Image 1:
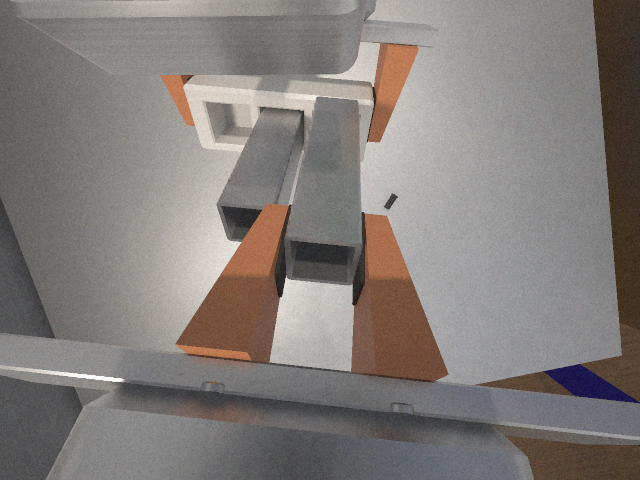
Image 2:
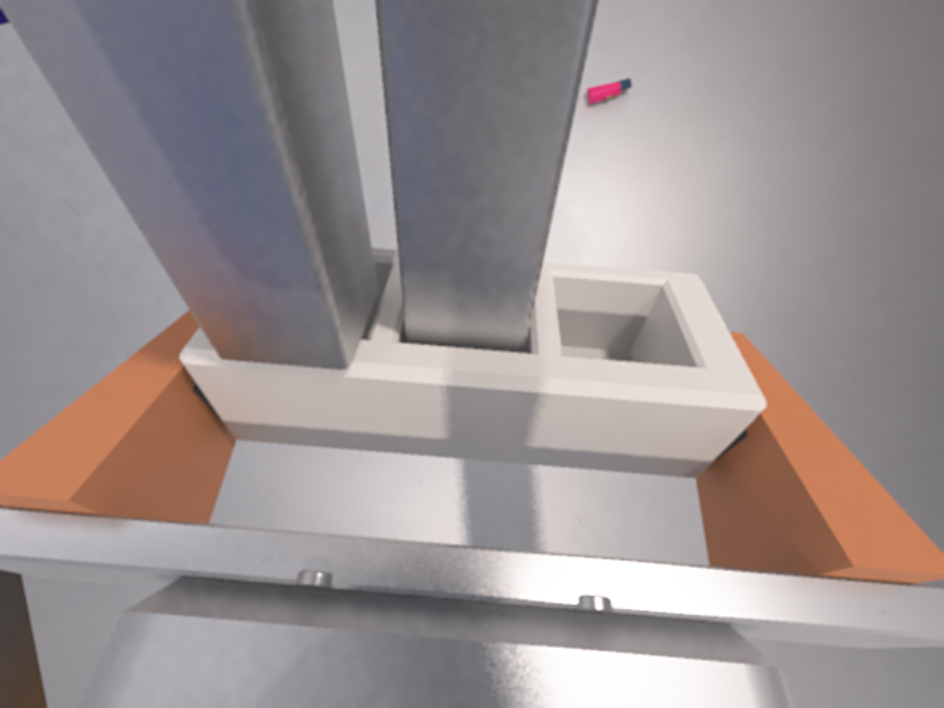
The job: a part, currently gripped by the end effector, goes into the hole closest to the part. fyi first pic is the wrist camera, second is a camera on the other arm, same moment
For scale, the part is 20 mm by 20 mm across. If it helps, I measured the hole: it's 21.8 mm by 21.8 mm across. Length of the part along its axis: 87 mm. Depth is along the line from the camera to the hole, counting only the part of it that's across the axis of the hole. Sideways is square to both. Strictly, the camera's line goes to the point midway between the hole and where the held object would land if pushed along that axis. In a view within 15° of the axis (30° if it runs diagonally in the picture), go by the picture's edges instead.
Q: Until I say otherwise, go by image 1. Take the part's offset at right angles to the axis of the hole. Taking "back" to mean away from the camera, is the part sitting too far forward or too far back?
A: too far forward
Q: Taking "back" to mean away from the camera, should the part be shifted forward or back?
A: back
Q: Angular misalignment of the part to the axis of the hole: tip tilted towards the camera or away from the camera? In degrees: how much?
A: Away, 1°
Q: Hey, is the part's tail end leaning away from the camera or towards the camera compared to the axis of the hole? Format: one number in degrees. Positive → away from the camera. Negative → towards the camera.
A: -1
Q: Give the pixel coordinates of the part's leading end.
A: [335, 119]
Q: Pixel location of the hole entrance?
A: [334, 135]
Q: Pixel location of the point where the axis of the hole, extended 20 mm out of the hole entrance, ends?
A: [332, 157]
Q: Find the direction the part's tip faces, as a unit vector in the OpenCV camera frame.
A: [0.08, -0.75, 0.66]
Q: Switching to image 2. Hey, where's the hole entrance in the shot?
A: [320, 289]
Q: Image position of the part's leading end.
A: [305, 318]
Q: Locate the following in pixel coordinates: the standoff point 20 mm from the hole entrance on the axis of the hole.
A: [290, 176]
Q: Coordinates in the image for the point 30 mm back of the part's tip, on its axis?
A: [234, 115]
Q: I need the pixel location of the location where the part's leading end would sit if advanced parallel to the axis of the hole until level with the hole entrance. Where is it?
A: [306, 321]
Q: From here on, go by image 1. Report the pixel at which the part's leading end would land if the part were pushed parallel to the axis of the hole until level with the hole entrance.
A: [335, 119]
